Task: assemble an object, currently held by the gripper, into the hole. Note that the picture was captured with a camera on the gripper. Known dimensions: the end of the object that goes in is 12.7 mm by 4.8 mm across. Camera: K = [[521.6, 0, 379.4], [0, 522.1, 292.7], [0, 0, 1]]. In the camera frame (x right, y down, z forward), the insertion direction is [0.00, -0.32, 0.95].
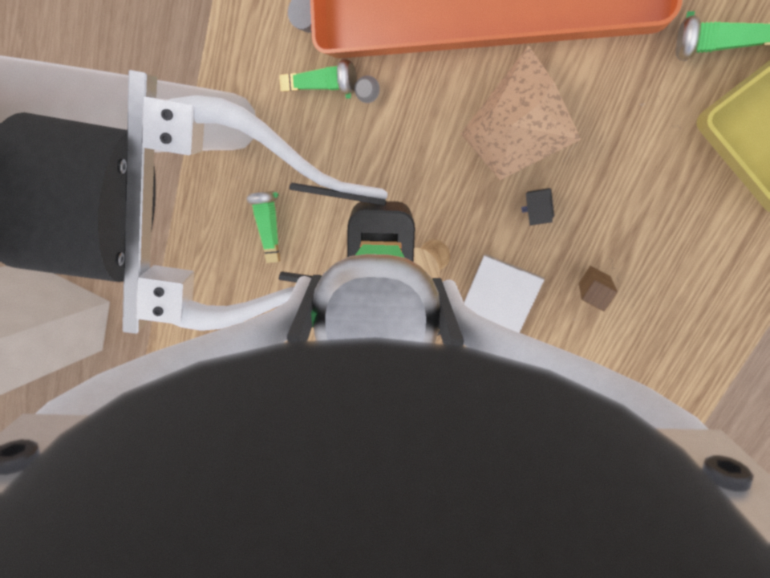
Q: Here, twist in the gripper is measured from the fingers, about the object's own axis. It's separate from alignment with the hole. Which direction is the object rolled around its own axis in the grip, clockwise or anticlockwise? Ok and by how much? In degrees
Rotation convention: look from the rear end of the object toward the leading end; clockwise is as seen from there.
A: 0.0°
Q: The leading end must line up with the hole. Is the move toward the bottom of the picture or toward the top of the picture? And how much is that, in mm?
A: 4 mm down
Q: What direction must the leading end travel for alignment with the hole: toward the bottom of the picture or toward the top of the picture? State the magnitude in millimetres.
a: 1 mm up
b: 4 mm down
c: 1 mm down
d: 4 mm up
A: b
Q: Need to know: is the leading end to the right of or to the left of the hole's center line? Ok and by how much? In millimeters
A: 1 mm right
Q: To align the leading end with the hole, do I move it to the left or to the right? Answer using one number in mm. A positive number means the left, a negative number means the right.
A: 1
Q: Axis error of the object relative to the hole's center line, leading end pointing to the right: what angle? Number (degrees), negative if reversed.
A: 1.0
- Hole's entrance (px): (379, 240)
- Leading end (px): (381, 248)
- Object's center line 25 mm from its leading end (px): (379, 270)
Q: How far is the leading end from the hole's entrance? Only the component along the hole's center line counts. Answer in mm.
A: Can't tell exactly from nearly end-on: probably 20 to 41 mm. A look from the side would help.
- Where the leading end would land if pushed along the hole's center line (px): (381, 230)
